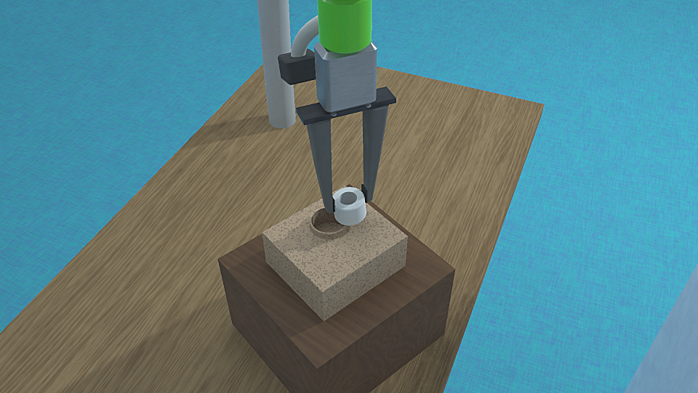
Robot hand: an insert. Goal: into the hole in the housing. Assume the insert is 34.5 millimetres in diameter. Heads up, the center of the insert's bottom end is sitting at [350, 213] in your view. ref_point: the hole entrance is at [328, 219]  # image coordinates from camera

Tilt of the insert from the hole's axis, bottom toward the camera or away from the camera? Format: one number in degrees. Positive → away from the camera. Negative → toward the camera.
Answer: 2
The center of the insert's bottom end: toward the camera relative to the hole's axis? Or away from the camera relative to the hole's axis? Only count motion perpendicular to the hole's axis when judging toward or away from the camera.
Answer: Away
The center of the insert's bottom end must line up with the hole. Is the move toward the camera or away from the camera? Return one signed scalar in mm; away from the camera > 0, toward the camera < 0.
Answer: -6.9
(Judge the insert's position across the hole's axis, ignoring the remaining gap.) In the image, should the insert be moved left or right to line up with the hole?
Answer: Left
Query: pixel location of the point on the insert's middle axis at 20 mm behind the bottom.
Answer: [348, 200]
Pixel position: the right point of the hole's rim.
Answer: [346, 219]
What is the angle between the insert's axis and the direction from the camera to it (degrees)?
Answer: 43 degrees
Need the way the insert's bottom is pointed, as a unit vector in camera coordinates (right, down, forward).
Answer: [0.11, 0.69, 0.72]
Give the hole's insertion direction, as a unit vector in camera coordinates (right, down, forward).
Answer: [0.01, 0.72, 0.69]
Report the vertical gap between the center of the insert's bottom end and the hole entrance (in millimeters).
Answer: 2.0 mm
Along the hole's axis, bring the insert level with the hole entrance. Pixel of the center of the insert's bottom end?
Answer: [350, 214]
